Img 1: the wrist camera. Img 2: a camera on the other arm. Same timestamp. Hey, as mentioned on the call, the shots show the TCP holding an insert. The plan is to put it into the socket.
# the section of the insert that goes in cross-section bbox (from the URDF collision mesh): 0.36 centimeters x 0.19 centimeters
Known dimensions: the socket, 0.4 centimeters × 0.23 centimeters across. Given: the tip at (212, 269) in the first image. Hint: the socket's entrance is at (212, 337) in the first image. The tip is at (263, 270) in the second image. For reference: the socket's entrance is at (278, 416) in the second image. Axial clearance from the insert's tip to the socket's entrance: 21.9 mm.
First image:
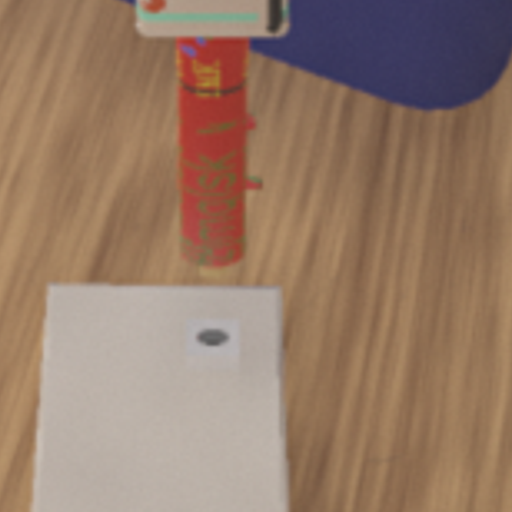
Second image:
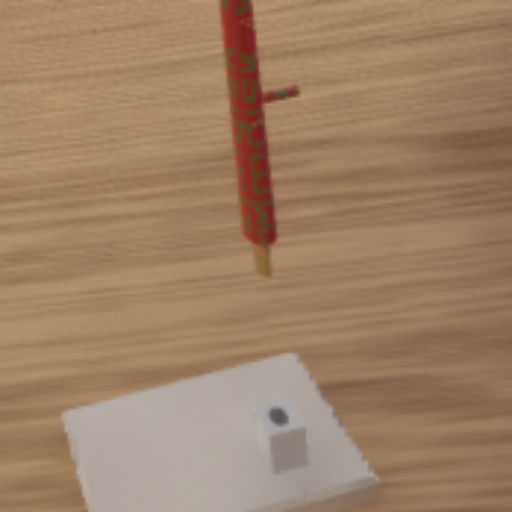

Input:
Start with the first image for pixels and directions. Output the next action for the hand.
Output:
It's lined up and straight, so push it straight in.
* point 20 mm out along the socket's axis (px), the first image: (212, 276)
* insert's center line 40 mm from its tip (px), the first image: (212, 67)
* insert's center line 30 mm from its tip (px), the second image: (238, 30)
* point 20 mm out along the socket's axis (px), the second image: (264, 284)
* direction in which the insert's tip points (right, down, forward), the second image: [0.13, 0.88, 0.45]
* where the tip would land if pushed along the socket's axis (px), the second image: (278, 416)
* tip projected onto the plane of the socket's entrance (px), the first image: (212, 337)
